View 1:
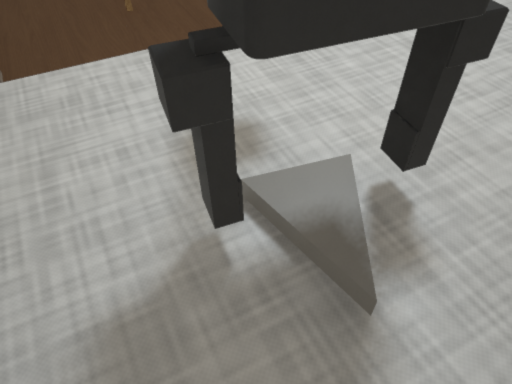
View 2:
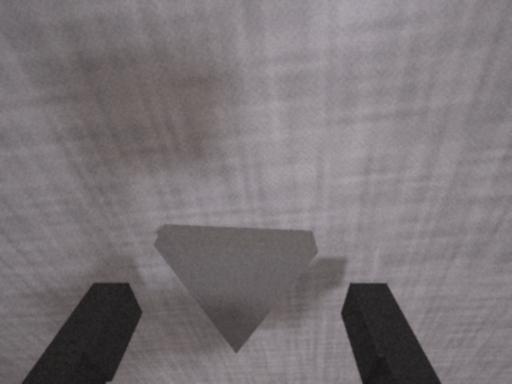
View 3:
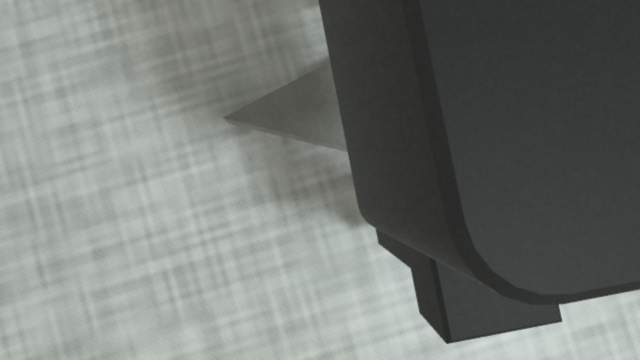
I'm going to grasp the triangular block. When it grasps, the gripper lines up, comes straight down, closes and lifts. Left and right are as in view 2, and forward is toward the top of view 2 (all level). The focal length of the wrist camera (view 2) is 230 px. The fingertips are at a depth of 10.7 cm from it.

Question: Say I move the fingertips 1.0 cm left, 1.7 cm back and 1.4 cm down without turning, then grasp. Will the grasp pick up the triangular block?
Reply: Yes.
